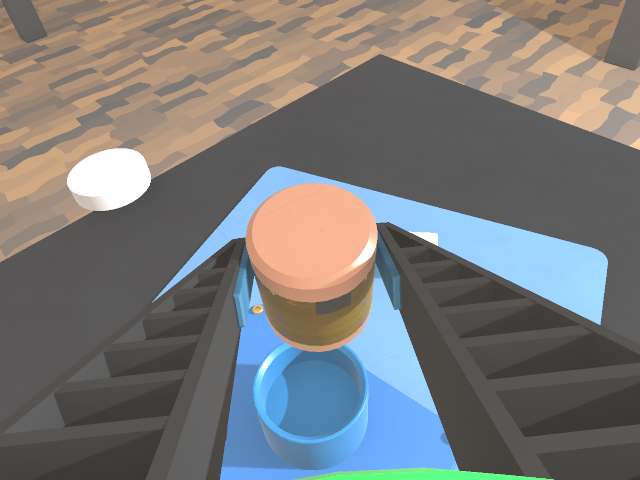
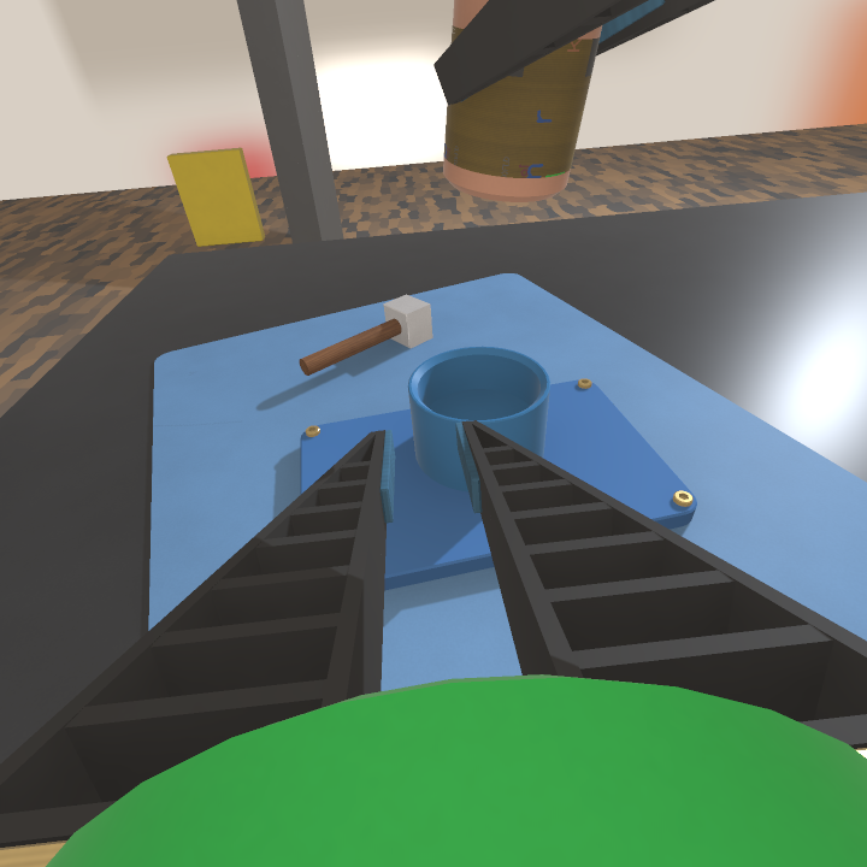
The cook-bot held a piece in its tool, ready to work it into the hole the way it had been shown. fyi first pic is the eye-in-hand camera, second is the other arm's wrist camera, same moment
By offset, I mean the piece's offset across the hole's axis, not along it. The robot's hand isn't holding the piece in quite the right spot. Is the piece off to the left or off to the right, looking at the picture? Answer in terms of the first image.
It's off to the right.
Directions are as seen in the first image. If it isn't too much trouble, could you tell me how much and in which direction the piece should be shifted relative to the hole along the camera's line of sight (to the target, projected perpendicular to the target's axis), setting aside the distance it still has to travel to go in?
4.8 mm away from the camera
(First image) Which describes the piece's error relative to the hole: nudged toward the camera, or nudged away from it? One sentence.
It's nudged toward the camera.
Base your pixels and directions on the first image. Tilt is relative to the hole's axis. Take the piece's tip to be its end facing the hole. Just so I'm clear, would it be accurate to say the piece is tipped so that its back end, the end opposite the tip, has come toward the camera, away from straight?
Yes
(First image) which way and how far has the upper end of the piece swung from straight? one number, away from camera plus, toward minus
-8°
